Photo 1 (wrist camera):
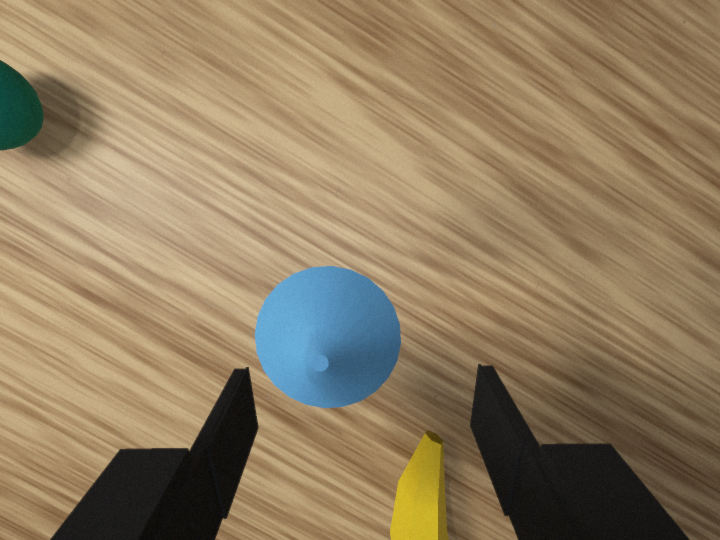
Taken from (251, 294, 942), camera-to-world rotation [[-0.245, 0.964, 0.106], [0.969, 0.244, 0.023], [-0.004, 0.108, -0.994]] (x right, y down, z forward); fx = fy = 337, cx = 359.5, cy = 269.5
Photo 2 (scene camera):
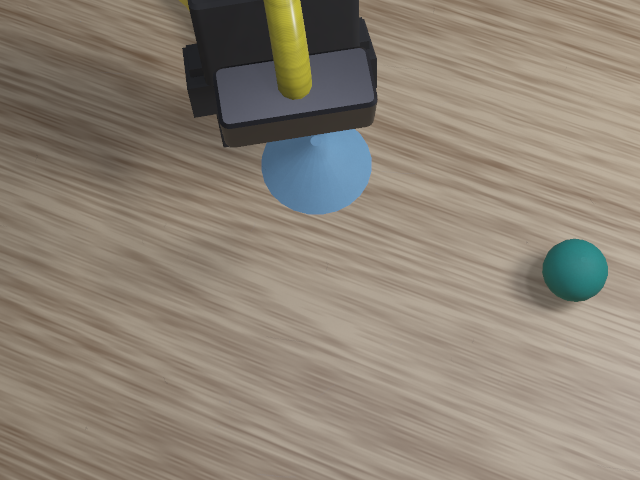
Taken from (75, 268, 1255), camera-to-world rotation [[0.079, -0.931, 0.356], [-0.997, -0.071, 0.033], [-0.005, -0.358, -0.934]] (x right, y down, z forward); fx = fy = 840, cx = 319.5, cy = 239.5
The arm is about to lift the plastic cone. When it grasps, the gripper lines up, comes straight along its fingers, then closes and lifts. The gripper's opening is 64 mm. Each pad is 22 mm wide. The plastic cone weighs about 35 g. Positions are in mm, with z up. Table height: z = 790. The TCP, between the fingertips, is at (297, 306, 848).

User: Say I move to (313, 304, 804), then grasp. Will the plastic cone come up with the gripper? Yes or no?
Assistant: No

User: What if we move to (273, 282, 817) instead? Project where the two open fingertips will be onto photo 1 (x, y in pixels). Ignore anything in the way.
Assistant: (231, 284) and (403, 282)

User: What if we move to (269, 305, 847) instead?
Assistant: (271, 305) and (494, 302)

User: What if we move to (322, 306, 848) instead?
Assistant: (236, 476) and (449, 473)

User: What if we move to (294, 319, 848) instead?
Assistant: (298, 400) and (518, 398)
